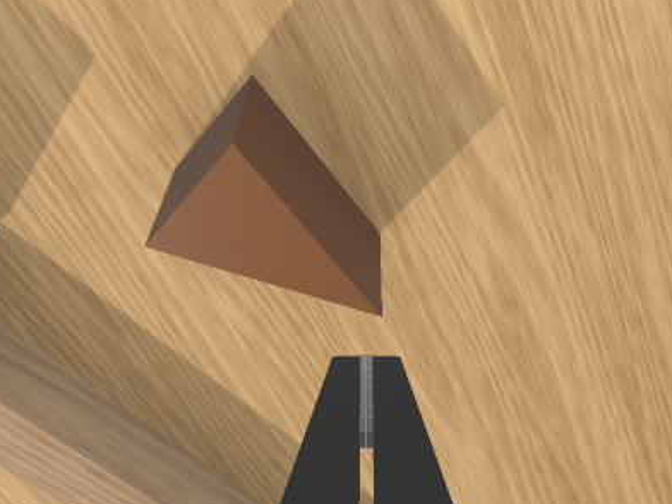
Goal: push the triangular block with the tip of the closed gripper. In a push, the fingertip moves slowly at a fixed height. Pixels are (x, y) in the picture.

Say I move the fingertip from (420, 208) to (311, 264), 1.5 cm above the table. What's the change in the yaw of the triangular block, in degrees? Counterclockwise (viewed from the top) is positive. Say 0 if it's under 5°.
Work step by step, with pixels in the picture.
In the picture, it goes mostly left.
The center of mass is at (264, 197).
The push's line passes below the center of mass.
Pushing left, below the center of mass, turns it clockwise.
Answer: -41
